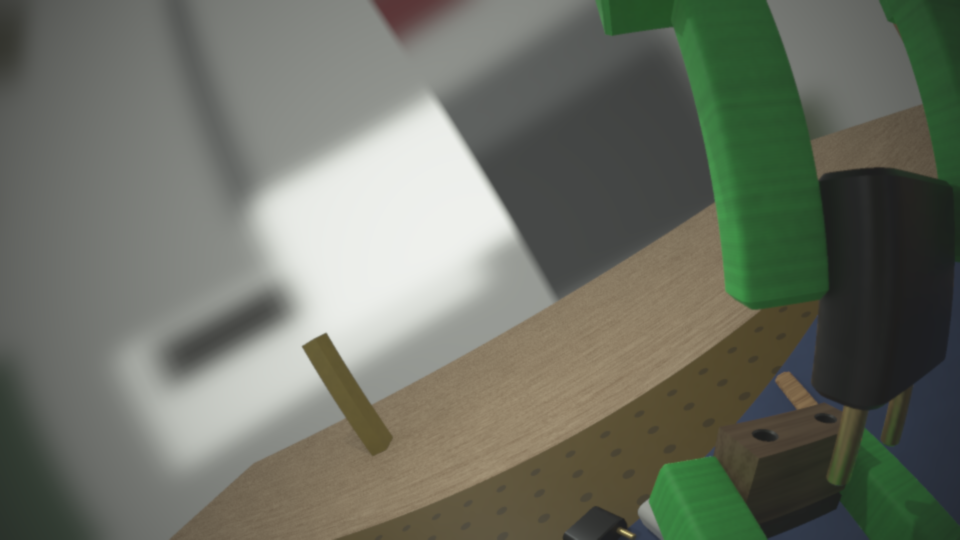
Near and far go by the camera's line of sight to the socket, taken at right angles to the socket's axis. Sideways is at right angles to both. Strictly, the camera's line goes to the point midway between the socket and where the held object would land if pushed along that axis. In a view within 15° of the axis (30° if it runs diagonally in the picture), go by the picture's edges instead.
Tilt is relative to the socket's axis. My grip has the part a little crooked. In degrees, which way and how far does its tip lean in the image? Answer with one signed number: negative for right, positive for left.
-2°

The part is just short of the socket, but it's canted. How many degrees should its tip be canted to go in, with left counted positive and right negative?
+2°

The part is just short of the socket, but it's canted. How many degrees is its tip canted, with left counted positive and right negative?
-2°

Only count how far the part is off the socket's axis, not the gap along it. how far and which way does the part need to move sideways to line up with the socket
16 mm left

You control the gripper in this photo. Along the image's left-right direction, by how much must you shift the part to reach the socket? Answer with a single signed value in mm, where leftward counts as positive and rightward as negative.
+16 mm

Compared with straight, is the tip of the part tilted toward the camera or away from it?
The tip is tilted 3° away from the camera.

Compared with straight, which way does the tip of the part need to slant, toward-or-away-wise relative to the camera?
Toward the camera

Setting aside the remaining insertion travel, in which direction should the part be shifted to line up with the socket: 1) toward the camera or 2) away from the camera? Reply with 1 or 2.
2

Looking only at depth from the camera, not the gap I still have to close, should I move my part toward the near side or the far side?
Toward the far side.

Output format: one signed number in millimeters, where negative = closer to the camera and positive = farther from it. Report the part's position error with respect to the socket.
-11

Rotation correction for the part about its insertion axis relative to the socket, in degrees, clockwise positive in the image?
+6

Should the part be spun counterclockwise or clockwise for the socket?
Clockwise

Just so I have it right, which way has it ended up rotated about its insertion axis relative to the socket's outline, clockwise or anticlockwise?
Anticlockwise

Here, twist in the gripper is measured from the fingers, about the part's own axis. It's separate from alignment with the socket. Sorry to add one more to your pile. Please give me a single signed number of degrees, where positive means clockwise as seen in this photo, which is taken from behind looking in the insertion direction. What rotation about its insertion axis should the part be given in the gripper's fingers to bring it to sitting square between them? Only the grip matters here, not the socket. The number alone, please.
27
